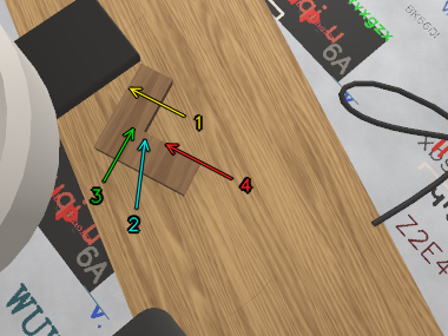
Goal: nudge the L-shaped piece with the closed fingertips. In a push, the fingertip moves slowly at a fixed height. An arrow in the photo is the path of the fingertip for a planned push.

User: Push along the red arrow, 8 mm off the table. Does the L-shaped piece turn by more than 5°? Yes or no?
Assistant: No
